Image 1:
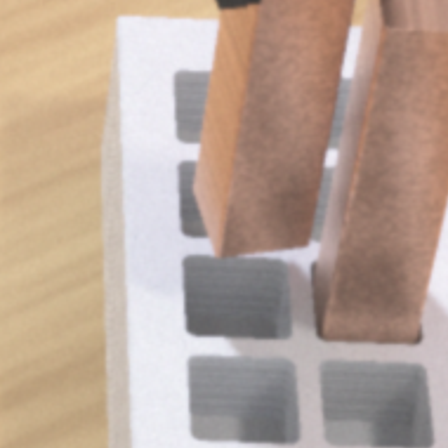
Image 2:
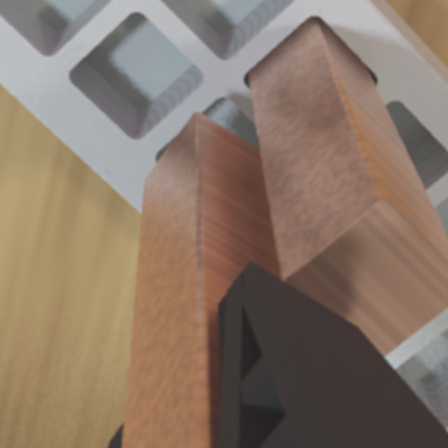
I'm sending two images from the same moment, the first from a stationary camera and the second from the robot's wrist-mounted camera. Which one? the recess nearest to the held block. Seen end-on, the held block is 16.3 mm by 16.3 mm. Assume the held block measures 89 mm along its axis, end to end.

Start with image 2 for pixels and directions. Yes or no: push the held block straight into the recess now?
No. Twist the held block 12 degrees clockwise, as seen from its tail end. Shift the held block 2.4 mm right and 4.2 mm away from the camera. Then guide it straight in.
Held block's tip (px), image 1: (250,217)
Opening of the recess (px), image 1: (237,296)
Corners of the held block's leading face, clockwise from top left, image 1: (191,186), (284,176), (310,247), (216,259)
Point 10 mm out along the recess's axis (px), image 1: (243,257)
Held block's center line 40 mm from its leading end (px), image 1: (279,48)
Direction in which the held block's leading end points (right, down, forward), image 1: [-0.09, 0.72, 0.68]
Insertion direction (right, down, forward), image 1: [-0.09, 0.72, 0.68]
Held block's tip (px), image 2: (208,171)
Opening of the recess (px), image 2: (221,159)
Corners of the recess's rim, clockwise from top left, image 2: (150,157), (223,93), (291,160), (219,222)
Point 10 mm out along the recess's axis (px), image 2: (222,181)
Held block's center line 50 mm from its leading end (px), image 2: (216,331)
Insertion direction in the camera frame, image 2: [-0.02, -0.35, 0.94]
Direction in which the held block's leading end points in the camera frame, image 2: [-0.02, -0.35, 0.94]
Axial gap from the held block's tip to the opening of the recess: 14.8 mm
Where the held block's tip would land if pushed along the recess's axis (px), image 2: (206,138)
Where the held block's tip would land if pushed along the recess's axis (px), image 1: (240,275)
